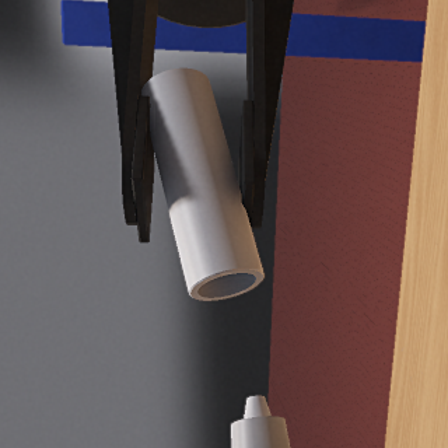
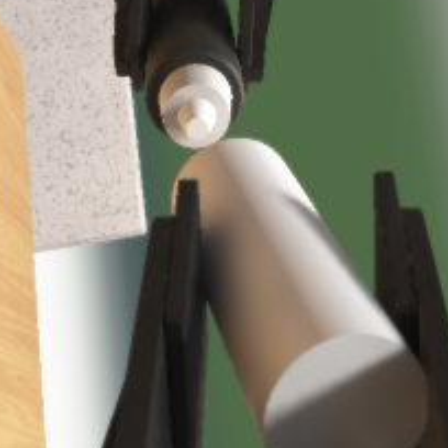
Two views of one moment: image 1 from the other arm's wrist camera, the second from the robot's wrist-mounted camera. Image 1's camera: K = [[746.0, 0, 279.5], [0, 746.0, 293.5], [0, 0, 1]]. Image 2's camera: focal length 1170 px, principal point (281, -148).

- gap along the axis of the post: 25 mm
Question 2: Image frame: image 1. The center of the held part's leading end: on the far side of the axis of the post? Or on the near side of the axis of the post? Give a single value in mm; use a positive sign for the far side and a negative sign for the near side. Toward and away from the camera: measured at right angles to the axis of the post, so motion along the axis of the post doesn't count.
-1
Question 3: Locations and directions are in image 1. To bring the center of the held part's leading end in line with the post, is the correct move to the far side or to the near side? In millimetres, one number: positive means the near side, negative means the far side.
-1
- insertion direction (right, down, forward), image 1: [0.11, 0.92, -0.37]
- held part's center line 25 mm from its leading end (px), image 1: (200, 184)
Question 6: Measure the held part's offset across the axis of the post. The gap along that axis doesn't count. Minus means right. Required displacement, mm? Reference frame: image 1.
-4 mm
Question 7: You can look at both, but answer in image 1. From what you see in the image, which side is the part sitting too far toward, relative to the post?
The left
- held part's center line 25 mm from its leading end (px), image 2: (278, 285)
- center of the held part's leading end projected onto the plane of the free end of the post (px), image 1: (236, 398)
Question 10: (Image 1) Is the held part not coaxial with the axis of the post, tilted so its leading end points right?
yes
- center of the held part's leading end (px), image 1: (227, 285)
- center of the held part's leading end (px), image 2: (231, 195)
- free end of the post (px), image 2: (197, 129)
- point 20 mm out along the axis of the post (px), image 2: (202, 186)
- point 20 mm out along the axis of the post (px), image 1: (247, 306)
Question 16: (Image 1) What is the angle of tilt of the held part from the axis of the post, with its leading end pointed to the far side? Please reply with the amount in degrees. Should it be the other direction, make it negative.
2
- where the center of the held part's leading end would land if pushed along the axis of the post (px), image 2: (222, 122)
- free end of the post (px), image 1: (255, 397)
